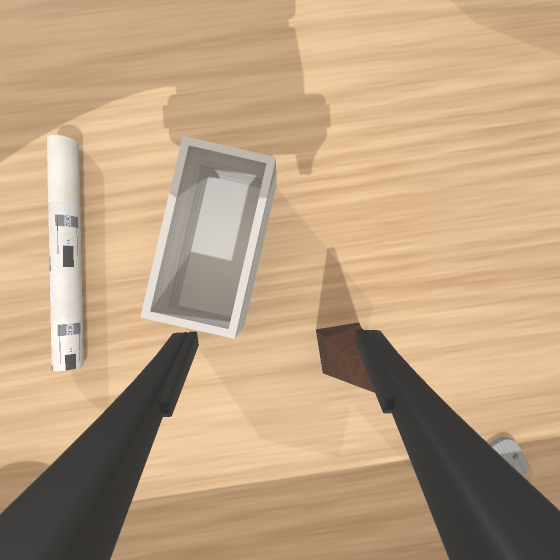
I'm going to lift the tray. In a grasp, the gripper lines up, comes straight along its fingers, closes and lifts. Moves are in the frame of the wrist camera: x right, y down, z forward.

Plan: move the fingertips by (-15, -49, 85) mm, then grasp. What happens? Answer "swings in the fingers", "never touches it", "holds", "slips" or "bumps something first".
holds

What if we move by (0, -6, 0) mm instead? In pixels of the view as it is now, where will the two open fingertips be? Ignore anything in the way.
(198, 320) and (355, 318)

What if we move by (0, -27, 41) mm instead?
(223, 260) and (332, 259)

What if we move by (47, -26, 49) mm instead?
(325, 262) and (427, 261)

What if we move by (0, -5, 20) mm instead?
(213, 314) and (341, 313)

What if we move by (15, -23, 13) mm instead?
(251, 265) and (388, 263)

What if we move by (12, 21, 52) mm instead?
(252, 360) and (352, 359)

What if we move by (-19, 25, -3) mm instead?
(131, 421) and (293, 418)

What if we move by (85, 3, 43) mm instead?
(409, 325) and (515, 324)
